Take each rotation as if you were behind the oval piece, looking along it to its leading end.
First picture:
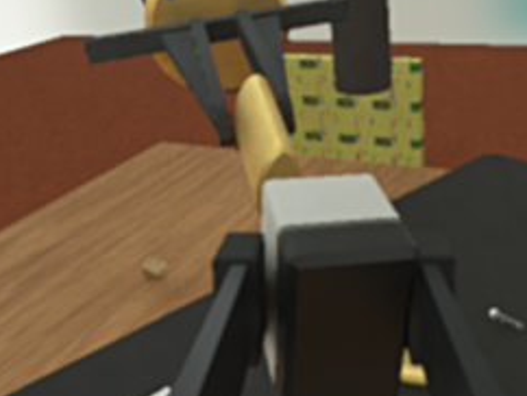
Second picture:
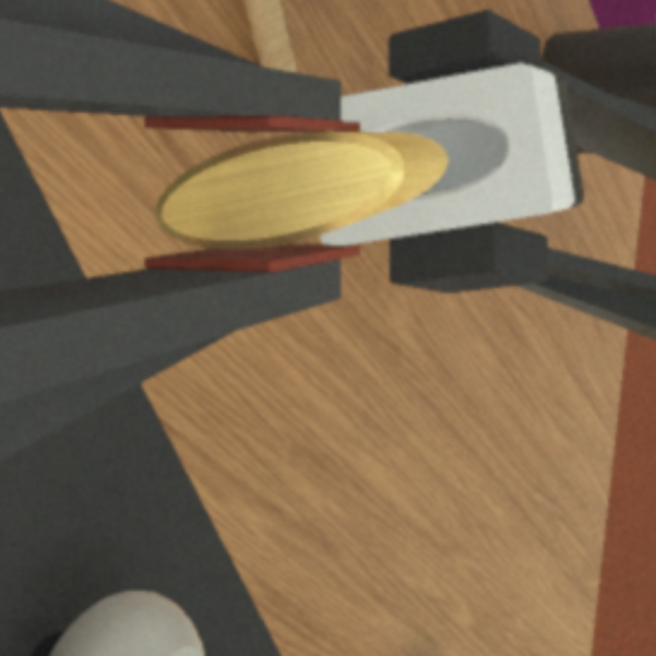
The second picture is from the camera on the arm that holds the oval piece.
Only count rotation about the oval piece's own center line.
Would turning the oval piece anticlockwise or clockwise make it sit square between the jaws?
clockwise
